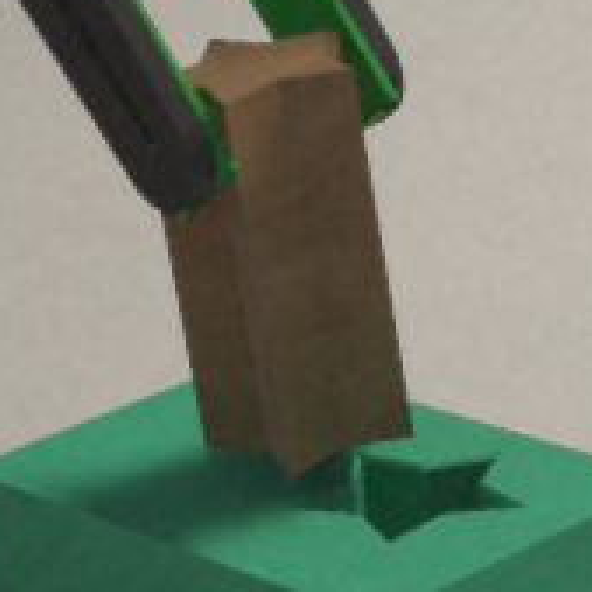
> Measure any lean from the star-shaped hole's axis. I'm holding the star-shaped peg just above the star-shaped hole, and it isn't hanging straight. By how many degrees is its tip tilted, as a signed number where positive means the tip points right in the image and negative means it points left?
4°

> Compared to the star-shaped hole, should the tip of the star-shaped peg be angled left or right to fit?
Left.

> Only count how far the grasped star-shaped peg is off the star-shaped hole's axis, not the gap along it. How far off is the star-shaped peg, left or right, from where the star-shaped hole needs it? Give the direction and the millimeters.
10.6 mm left

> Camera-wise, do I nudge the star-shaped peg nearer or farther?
nearer

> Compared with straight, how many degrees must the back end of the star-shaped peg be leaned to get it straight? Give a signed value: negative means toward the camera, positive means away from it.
+3°
